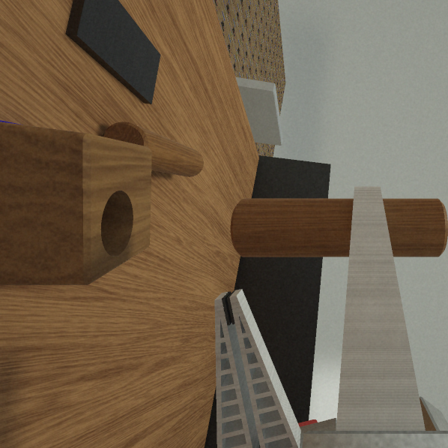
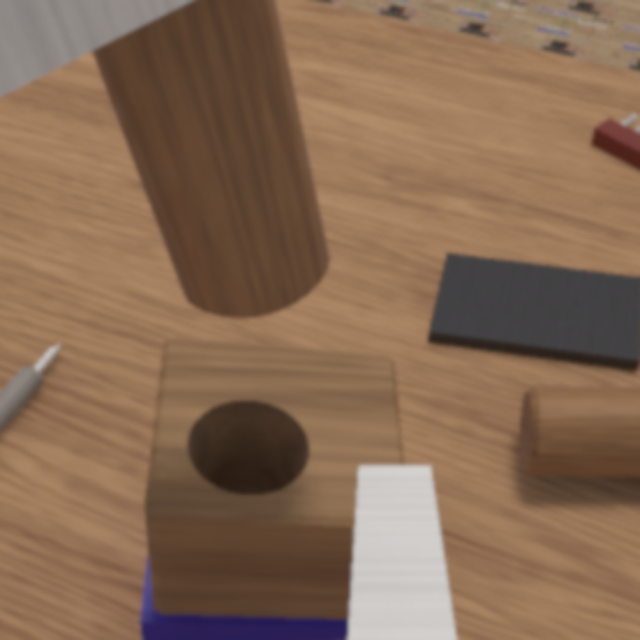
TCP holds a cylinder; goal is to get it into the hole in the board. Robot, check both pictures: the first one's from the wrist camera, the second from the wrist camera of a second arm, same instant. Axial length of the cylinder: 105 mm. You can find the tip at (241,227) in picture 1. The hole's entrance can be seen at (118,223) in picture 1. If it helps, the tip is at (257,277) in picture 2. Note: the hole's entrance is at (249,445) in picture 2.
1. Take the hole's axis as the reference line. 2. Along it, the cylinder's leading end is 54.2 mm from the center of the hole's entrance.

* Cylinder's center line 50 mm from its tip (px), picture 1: (336,227)
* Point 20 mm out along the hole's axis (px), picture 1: (167,226)
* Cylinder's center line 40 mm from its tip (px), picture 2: (200,81)
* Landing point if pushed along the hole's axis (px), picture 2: (244,441)
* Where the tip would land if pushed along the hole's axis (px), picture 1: (117,220)
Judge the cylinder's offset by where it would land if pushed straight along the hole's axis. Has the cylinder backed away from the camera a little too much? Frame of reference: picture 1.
No
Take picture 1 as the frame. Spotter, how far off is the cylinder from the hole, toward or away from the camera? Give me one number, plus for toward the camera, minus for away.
+1.4 mm
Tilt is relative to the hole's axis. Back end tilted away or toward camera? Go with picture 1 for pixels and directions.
toward
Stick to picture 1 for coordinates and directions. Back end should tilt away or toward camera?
away
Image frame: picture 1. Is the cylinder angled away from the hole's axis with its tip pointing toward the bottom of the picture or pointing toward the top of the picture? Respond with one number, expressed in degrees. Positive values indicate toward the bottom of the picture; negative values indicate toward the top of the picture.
3
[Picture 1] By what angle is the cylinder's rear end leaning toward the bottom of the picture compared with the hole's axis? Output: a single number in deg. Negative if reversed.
-3
